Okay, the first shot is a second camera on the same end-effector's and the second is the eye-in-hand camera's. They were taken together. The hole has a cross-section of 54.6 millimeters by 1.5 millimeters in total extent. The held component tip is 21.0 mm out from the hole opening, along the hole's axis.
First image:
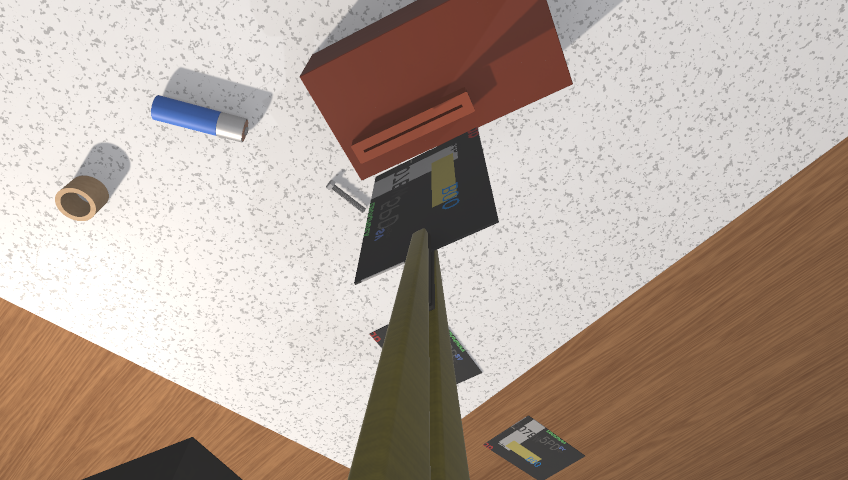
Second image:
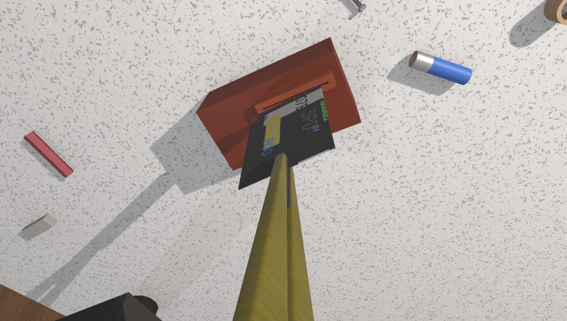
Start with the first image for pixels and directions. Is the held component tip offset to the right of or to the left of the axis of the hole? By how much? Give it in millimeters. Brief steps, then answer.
Tip at (425, 152), hole at (412, 129)
Gap along the axis ≈ 21.0 mm
Pushed straight in, it lands at (423, 136)
Its miss has a component of 10.7 px right
Scale that way ≈ 1.99 px/mm
Offset = 10.7 / 1.99 = 5.4 mm
Answer: 5.4 mm right
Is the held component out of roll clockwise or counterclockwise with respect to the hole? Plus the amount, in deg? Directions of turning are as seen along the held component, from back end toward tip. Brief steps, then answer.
Across its tip, its midline runs from (378, 175) to (474, 128)
Matched to the hole, that would run from (377, 173) to (475, 130)
So it's rolled about 3° counterclockwise
Answer: 3 degrees counterclockwise
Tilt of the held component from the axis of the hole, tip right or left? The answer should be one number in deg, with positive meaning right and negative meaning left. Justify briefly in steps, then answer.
Tip at (425, 152)
50 mm back along its center line: (424, 203)
If it were straight, that would be at (431, 203)
The difference has a component of 6.6 px left
At about 2.56 px/mm, that's 6.6 / 2.56 = 2.6 mm
Its back end leans asin(2.6 / 50) = 3° that way, so its tip points right
Answer: 3
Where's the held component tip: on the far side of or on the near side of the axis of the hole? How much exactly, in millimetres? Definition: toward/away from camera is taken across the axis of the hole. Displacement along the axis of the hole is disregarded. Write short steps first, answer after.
The first image: tip at (425, 152), hole at (412, 129)
The second image: tip at (285, 101), hole at (294, 96)
Let g be the gap along the axis, d the offset away from the first image's camera, and s the offset to the right in the first image
s ≈ 5.4 mm
In the first image it looks 11.4 mm out along the axis: 0.35 g + 0.94 d - 0.03 s = 11.4
In the second image it looks 4.3 mm out along the axis: 0.37 g - 0.92 d + 0.14 s = 4.3
Solving: g = 20.9 mm, d = 4.5 mm
Answer: 4.5 mm to the far side
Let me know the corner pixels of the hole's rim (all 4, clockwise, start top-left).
(364, 149), (460, 104), (461, 107), (366, 152)
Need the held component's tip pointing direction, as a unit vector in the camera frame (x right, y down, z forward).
[0.01, -0.53, 0.85]
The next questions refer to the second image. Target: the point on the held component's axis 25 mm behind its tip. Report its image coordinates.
(285, 116)
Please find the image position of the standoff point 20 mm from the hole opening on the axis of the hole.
(293, 106)
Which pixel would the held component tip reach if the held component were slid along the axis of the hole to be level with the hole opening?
(287, 91)
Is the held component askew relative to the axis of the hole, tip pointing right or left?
left
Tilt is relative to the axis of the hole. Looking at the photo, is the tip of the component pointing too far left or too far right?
It's pointing too far left.
